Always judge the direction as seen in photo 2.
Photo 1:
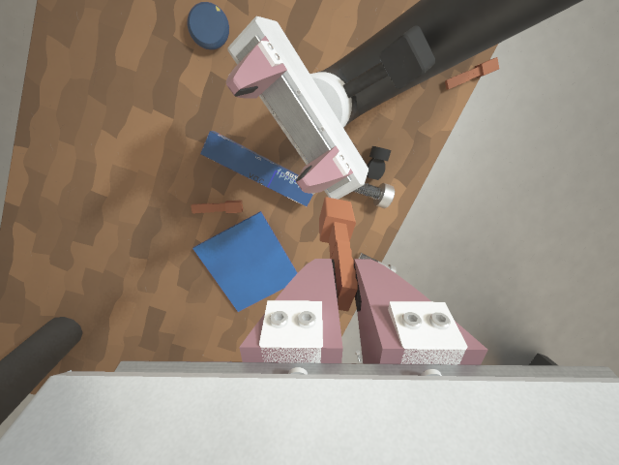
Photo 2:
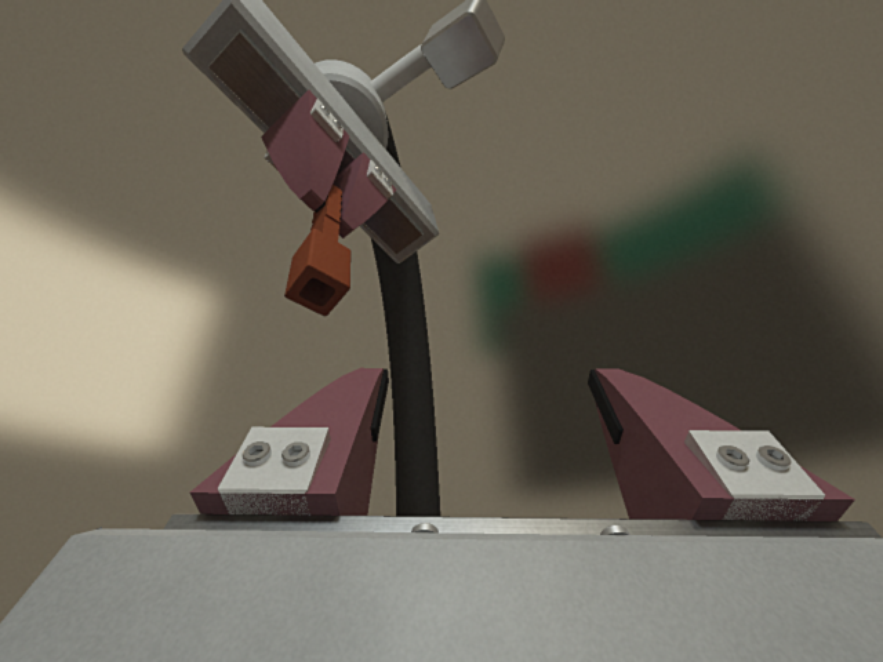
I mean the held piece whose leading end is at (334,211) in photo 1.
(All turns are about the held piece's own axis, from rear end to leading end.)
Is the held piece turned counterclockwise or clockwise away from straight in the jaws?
counterclockwise

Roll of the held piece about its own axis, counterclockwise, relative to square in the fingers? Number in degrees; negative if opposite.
12

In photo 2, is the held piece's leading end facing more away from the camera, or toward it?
toward
